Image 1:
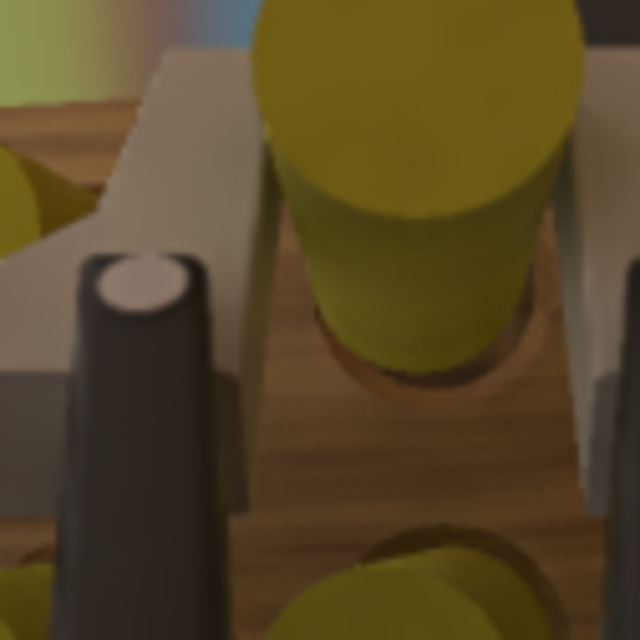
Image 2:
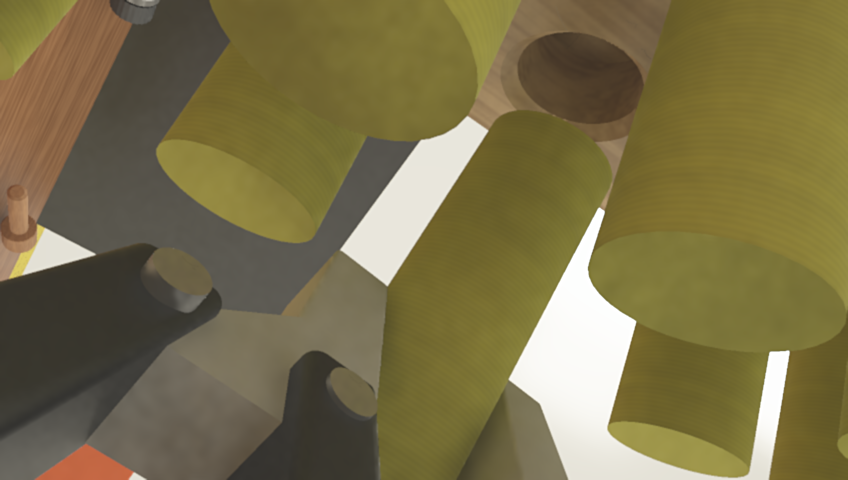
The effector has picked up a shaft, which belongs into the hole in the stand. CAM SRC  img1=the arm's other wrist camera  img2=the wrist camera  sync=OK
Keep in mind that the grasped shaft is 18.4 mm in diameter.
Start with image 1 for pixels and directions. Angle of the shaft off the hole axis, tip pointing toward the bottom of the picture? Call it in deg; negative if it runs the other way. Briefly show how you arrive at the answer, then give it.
Tip at x=417, y=266
50 mm back along its center line: x=417, y=87
If it were straight, that would be at x=311, y=152
The difference has a component of 64.4 px toward the top of the picture
At about 16.85 px/mm, that's 64.4 / 16.85 = 3.8 mm
Its back end leans asin(3.8 / 50) = 4° that way, so its tip points toward the bottom of the picture
Answer: 4
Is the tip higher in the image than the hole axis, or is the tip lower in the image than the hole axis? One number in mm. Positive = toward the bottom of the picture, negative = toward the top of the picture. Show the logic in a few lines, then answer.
Tip at x=417, y=266, hole at x=433, y=286
Gap along the axis ≈ 12.5 mm
Pushed straight in, it lands at x=433, y=284
Its miss has a component of 1.9 px toward the top of the picture
Scale that way ≈ 10.67 px/mm
Offset = 1.9 / 10.67 = 0.2 mm
Answer: -0.2
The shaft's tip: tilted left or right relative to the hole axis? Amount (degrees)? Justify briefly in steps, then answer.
Tip at x=417, y=266
50 mm back along its center line: x=417, y=87
If it were straight, that would be at x=311, y=152
The difference has a component of 104.5 px right
At about 17.07 px/mm, that's 104.5 / 17.07 = 6.1 mm
Its back end leans asin(6.1 / 50) = 7° that way, so its tip points left
Answer: Left, 7°
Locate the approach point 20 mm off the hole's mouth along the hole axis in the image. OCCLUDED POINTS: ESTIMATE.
x=405, y=256
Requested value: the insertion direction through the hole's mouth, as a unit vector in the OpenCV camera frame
[0.12, 0.19, 0.97]
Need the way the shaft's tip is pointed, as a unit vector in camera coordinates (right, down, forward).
[0.00, 0.26, 0.96]
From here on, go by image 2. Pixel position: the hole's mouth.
x=574, y=91
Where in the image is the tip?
x=548, y=158
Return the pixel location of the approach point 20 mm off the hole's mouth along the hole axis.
x=533, y=202
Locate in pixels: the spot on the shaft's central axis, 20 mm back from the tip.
x=481, y=273
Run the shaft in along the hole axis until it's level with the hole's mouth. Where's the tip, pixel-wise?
x=573, y=91
